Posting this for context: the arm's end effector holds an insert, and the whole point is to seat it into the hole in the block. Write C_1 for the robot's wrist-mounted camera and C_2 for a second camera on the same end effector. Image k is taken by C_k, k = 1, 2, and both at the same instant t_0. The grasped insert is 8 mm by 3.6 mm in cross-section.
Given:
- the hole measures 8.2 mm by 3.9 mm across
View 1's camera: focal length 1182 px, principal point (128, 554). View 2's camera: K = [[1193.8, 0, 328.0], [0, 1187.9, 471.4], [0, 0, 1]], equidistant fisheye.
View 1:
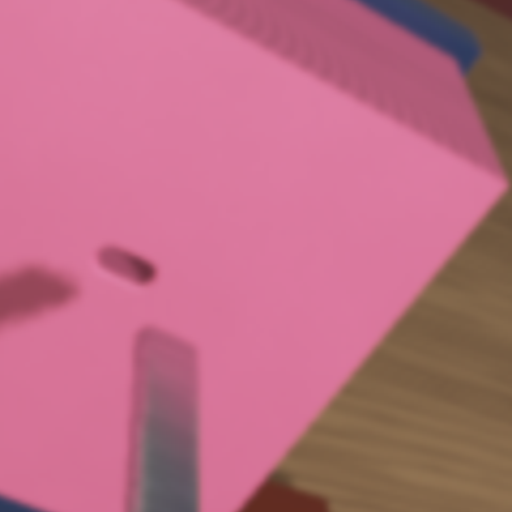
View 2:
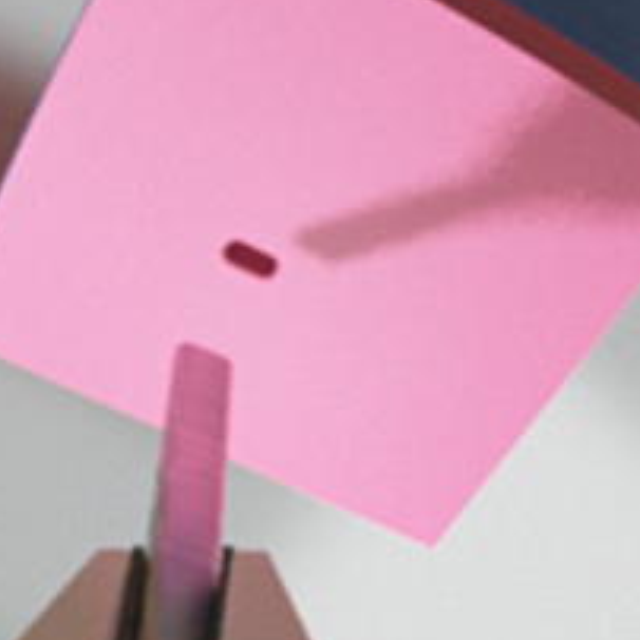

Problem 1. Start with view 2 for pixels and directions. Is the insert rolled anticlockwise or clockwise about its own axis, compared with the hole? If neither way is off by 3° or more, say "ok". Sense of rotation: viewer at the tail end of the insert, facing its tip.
ok
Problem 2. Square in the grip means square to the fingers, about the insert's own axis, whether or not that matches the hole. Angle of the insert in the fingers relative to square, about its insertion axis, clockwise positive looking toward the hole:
+29.3°
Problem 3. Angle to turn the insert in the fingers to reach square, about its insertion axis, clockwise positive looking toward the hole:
-29.3°
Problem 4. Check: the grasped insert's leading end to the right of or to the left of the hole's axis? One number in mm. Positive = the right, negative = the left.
-4.3
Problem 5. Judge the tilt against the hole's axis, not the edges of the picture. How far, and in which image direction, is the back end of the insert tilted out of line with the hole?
1.9° to the right
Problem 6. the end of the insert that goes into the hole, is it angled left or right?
left
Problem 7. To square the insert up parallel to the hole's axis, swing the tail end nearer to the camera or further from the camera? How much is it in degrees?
0.1° nearer
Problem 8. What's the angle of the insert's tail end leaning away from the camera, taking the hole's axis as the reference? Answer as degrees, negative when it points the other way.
0.1
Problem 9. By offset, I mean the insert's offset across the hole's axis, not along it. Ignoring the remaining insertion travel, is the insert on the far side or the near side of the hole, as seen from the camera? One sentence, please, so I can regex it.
It is on the far side.
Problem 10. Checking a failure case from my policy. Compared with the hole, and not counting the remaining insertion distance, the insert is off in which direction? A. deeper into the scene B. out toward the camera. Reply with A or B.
A
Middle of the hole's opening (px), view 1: (125, 267)
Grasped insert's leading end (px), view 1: (166, 346)
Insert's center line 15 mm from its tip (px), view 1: (164, 432)
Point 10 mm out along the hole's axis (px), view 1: (124, 313)
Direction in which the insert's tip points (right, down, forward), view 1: [0.04, -0.72, 0.69]
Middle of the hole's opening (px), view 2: (251, 260)
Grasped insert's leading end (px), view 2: (203, 361)
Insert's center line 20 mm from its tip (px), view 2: (193, 453)
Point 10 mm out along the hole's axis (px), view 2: (247, 293)
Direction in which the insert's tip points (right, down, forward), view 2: [-0.03, -0.60, 0.80]
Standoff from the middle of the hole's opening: 21.6 mm
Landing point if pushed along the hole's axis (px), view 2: (217, 282)
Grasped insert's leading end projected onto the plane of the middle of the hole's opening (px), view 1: (163, 242)
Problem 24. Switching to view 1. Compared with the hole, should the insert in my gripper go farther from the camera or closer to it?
It should go farther from the camera.
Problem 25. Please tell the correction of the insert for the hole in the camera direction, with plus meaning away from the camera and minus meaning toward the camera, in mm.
+3.6 mm
